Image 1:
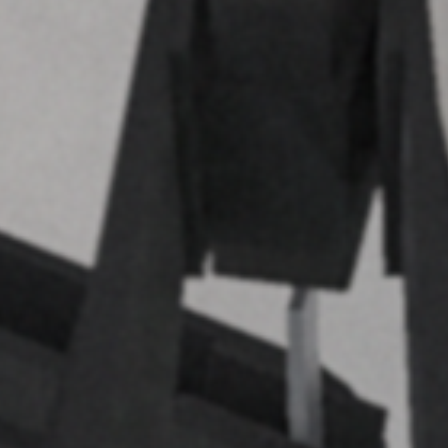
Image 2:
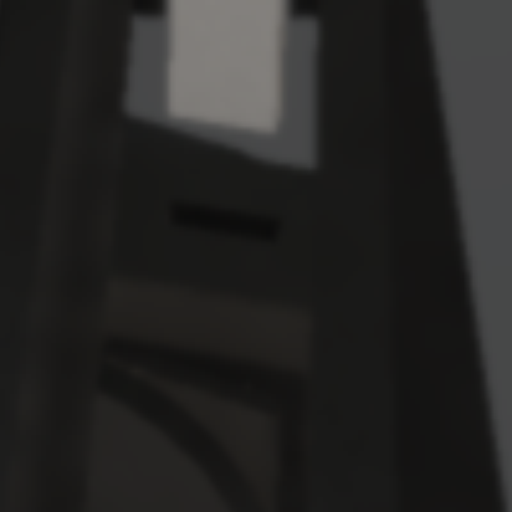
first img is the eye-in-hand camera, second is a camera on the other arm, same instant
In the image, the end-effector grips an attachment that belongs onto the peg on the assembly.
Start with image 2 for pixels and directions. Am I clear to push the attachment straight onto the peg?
Yes. It's lined up and straight, so slide it straight on.
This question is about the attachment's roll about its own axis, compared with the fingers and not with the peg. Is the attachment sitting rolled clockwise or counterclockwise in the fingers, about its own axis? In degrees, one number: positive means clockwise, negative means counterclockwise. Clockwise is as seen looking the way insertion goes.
+11
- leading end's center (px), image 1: (299, 223)
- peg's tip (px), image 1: (301, 286)
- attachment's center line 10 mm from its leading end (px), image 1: (295, 126)
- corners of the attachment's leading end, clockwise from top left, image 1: (253, 155), (383, 170), (350, 297), (207, 279)
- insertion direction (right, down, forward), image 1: [0.03, 0.85, 0.52]
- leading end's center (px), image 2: (223, 221)
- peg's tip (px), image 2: (225, 115)
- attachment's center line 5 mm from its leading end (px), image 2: (221, 293)
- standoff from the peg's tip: 7.1 mm
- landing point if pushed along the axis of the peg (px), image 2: (225, 115)
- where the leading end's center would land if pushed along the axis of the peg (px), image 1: (301, 286)
